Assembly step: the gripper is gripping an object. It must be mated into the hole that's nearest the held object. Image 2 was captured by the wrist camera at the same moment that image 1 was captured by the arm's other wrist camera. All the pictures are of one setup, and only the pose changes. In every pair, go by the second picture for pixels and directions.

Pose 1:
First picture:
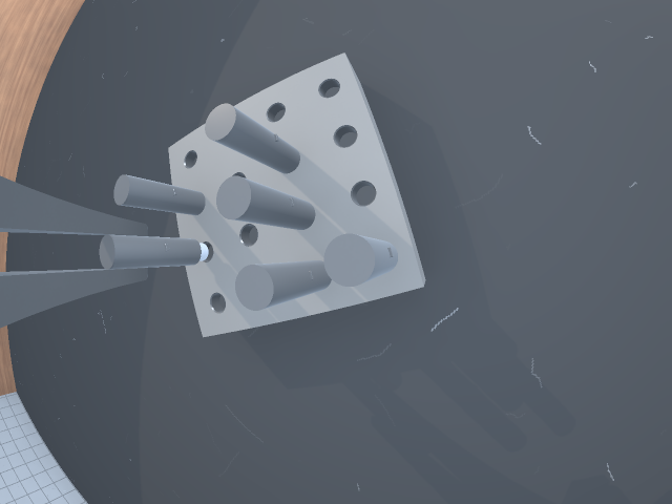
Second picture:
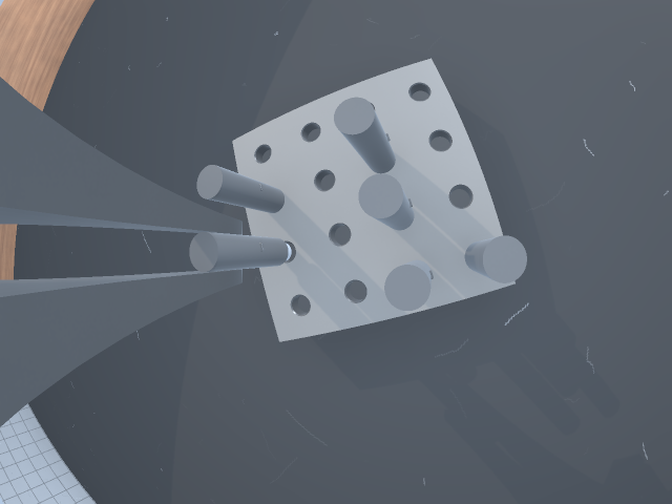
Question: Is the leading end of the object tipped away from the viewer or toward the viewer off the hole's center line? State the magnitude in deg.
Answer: 0°
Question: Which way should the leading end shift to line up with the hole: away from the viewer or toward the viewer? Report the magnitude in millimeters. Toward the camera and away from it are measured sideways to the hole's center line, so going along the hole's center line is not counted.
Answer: 0.0 mm
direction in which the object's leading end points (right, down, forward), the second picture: [0.31, 0.00, 0.95]

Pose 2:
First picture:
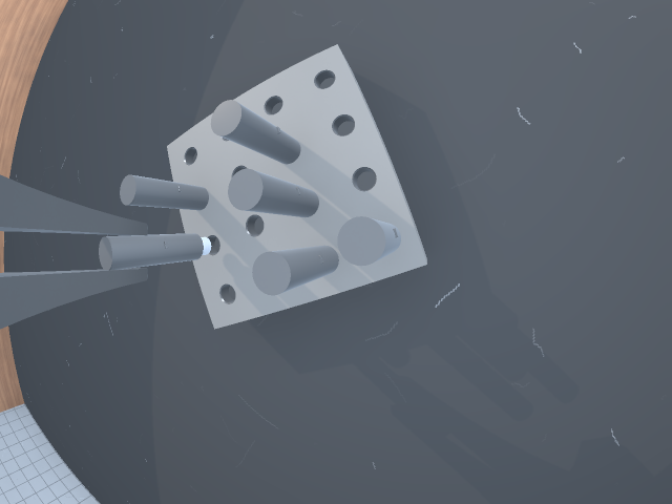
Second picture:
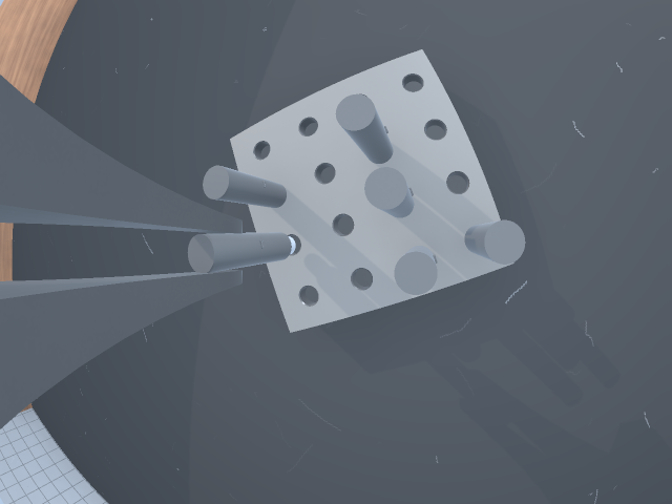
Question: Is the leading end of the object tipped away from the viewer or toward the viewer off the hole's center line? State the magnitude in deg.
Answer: 5° toward
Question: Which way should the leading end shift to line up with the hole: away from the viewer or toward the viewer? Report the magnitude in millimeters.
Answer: 1.5 mm away
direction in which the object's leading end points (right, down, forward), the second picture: [0.37, -0.07, 0.93]

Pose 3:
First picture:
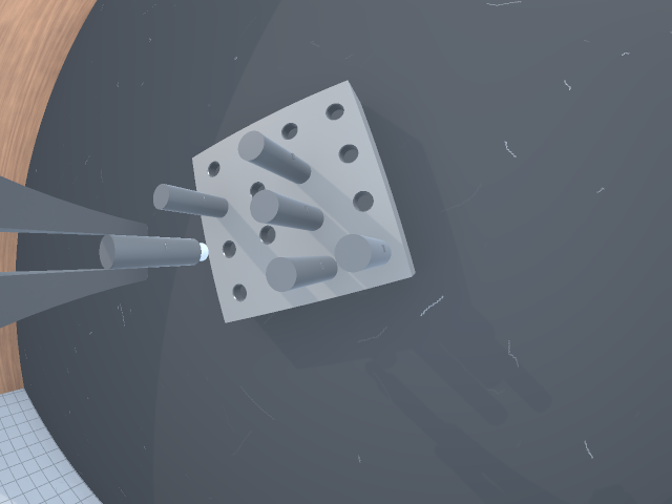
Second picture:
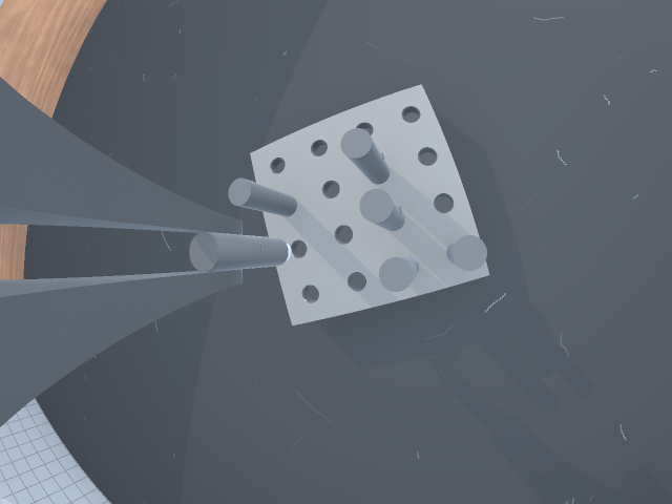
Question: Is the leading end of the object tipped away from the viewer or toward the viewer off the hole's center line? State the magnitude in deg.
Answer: 0°
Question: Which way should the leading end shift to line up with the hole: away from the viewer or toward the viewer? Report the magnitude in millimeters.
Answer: 5.8 mm away
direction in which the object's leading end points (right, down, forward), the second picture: [0.31, 0.00, 0.95]

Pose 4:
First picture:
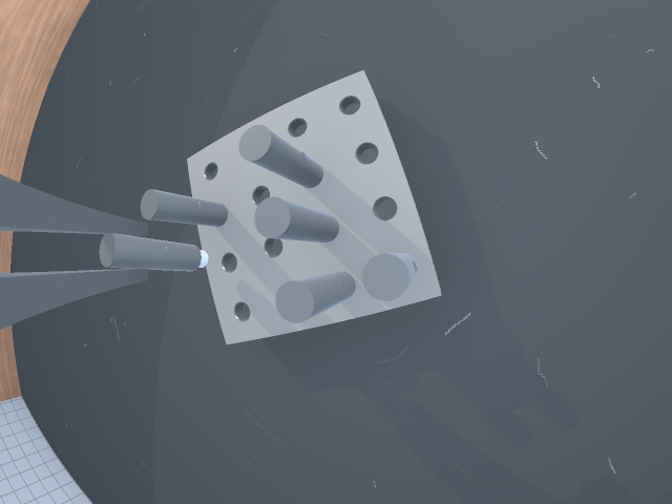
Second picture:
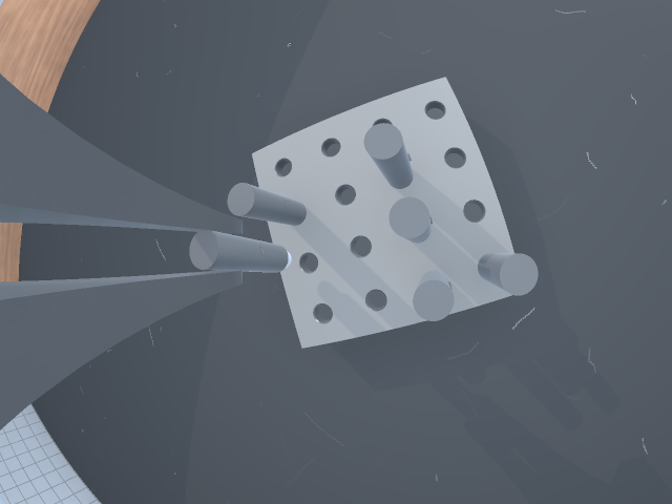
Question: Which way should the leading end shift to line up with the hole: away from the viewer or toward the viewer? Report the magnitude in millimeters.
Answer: 6.3 mm toward
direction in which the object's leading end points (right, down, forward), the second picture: [0.31, 0.08, 0.95]
